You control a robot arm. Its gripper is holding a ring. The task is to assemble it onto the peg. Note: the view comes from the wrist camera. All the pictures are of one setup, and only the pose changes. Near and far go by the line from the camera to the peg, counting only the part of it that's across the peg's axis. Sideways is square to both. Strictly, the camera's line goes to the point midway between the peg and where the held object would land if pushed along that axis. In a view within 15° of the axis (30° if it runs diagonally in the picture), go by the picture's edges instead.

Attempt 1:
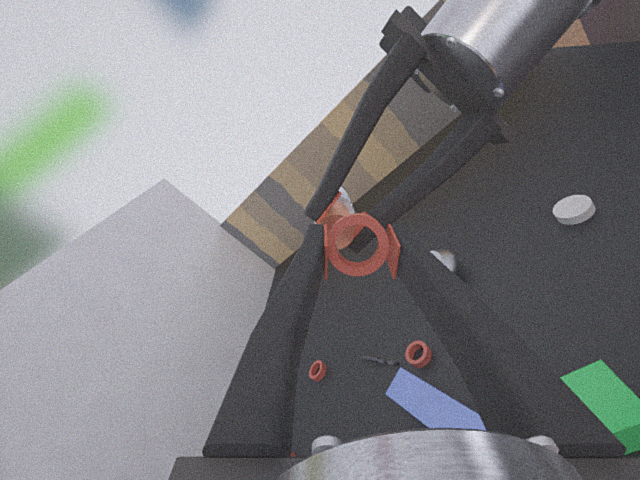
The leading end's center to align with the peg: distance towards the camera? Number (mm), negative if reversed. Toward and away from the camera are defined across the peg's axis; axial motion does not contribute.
4
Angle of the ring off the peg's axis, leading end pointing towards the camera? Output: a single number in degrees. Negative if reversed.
-12
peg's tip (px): (336, 232)

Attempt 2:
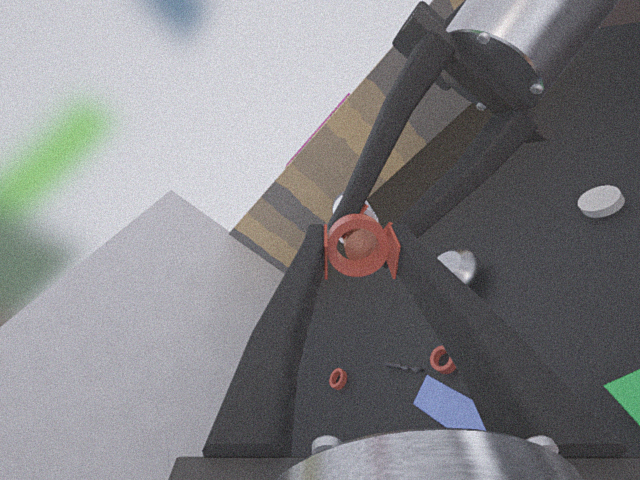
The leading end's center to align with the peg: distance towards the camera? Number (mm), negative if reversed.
-5
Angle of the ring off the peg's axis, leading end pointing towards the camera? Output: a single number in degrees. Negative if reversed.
0
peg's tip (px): (364, 247)

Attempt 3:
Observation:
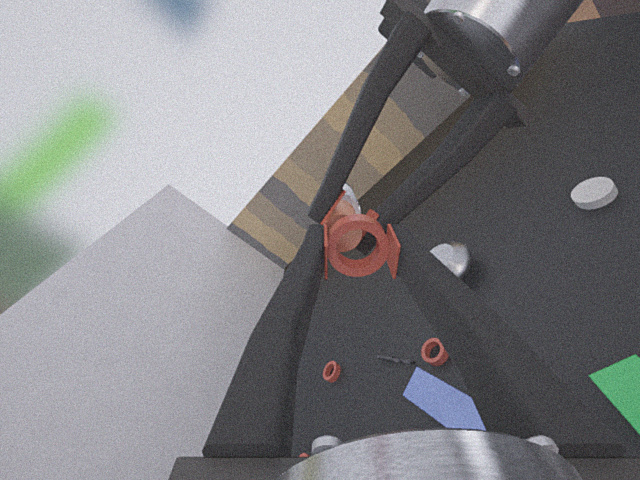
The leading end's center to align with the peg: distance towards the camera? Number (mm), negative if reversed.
5
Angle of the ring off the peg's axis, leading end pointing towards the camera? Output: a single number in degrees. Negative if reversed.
2
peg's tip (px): (342, 233)

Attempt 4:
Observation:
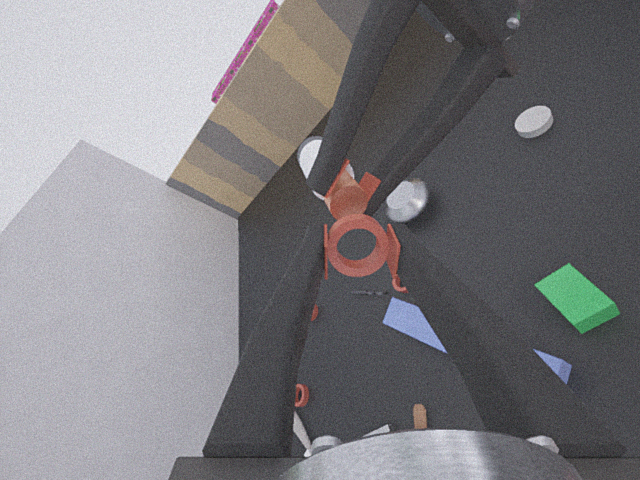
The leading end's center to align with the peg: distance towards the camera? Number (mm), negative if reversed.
14
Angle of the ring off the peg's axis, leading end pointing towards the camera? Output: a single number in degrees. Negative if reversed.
-17
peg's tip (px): (348, 204)
